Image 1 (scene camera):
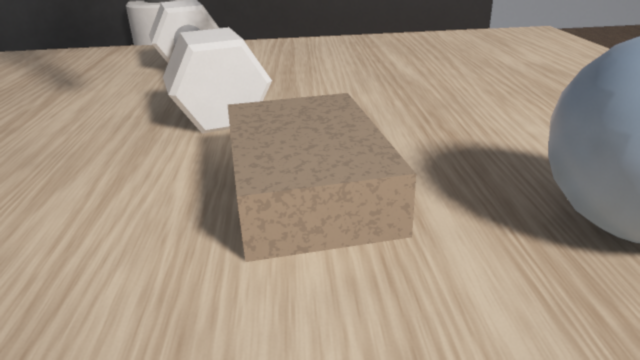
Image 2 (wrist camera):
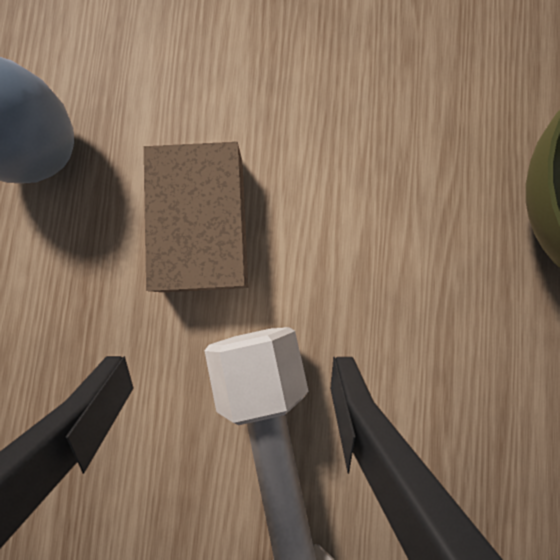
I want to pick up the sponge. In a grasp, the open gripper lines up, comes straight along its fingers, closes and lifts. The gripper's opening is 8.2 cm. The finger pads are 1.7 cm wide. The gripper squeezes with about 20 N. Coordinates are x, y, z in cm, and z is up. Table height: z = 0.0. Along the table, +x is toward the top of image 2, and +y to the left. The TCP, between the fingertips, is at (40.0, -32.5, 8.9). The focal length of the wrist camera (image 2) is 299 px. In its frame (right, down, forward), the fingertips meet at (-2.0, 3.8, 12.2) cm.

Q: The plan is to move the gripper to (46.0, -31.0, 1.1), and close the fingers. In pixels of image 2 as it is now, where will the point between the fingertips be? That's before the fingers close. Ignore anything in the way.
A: (228, 256)

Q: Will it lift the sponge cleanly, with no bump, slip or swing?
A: No.

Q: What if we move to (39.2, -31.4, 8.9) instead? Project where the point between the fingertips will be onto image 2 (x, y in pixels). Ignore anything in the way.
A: (203, 394)

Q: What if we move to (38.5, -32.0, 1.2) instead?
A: (241, 370)

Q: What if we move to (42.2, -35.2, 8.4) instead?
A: (294, 318)

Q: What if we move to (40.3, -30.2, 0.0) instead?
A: (218, 339)
